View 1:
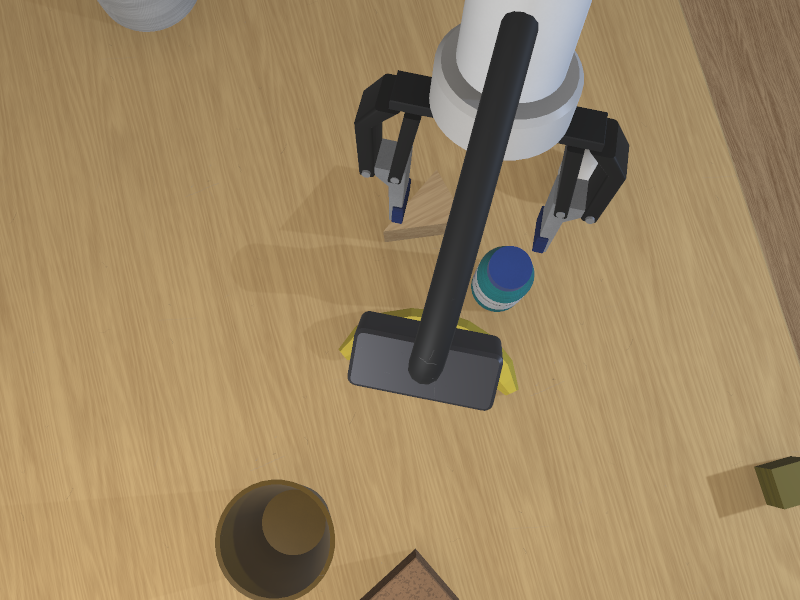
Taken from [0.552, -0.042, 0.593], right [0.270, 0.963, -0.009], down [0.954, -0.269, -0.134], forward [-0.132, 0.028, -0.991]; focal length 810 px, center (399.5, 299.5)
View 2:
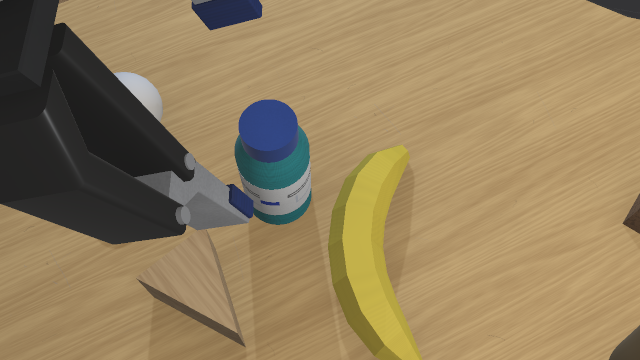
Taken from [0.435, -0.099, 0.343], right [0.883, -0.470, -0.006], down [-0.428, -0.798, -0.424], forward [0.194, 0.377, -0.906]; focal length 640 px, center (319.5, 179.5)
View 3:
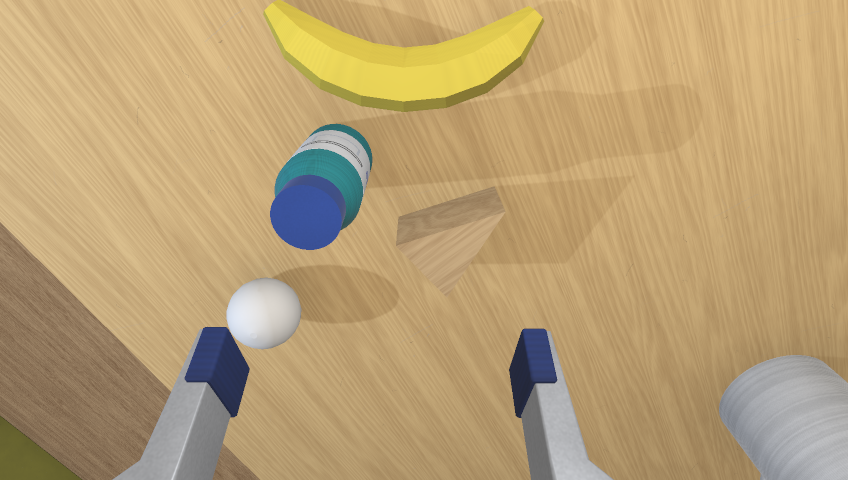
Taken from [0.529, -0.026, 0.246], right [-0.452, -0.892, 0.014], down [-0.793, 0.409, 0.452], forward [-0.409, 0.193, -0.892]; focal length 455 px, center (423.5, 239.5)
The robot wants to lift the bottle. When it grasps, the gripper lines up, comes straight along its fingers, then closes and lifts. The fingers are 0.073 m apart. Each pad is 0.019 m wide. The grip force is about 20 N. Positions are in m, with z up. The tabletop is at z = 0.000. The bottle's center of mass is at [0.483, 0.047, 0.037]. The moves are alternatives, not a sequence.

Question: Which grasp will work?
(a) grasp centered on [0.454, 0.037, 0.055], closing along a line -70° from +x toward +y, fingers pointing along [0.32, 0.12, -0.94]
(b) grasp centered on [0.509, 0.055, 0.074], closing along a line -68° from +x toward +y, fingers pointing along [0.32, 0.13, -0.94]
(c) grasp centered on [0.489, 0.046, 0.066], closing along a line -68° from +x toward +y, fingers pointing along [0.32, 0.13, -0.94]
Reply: (c)

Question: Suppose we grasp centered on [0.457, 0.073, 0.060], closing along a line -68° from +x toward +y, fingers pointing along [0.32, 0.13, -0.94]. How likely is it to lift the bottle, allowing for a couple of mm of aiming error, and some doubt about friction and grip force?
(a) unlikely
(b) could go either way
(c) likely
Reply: a

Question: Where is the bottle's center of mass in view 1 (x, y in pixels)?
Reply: [502, 278]

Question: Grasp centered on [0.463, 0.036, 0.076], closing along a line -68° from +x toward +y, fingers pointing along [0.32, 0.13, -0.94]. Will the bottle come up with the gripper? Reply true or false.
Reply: false

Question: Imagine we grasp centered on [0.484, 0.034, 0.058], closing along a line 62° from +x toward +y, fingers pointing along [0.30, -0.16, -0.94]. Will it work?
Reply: Yes.

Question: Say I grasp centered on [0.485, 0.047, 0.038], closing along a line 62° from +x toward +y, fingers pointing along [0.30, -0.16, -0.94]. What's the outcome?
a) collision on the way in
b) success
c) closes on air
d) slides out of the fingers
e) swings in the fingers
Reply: b

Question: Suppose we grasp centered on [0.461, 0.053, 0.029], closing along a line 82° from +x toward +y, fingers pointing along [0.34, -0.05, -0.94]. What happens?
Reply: It slips out as the fingers close.

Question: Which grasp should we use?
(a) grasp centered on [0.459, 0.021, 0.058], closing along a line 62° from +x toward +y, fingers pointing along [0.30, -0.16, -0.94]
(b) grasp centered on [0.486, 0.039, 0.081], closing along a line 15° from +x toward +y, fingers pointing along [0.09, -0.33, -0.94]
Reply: (b)

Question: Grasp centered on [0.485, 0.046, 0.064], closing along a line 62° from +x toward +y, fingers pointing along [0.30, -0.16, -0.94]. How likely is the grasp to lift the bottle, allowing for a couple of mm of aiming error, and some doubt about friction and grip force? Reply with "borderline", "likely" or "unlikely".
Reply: likely

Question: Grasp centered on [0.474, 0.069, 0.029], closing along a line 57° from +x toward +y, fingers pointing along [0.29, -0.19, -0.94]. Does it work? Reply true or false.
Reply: false

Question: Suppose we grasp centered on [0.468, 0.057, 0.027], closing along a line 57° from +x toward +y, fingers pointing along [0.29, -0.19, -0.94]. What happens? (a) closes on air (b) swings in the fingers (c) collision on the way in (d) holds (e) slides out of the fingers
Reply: c
